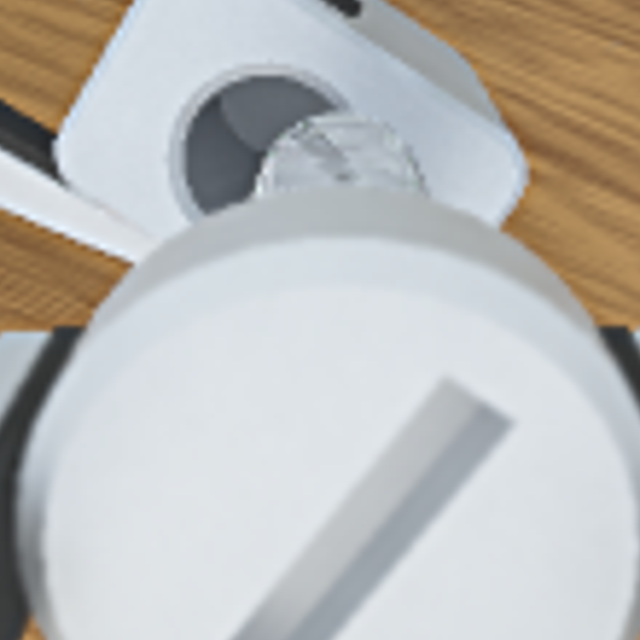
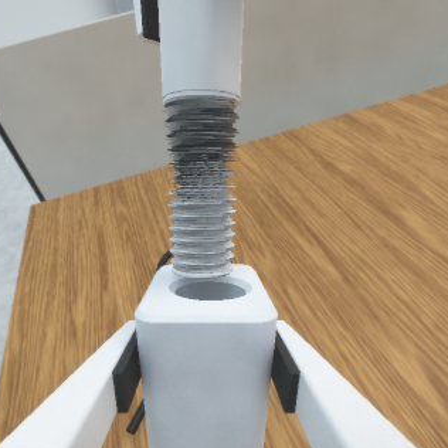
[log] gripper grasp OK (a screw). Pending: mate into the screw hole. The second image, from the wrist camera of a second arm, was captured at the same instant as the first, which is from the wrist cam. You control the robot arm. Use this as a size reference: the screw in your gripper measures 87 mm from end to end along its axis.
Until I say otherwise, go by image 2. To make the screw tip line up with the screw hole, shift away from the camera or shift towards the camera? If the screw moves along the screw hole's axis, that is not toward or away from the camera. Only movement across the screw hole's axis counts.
towards
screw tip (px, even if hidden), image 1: (341, 192)
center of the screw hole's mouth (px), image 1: (268, 165)
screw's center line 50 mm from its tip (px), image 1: (341, 340)
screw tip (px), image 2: (202, 271)
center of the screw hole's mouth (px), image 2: (210, 286)
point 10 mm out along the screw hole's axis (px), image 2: (210, 251)
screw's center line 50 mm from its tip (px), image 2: (201, 69)
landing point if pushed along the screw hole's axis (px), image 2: (202, 277)
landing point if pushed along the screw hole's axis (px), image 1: (341, 187)

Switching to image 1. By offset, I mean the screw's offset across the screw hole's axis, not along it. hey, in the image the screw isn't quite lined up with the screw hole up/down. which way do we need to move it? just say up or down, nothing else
up

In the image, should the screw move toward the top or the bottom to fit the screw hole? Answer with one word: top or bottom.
top
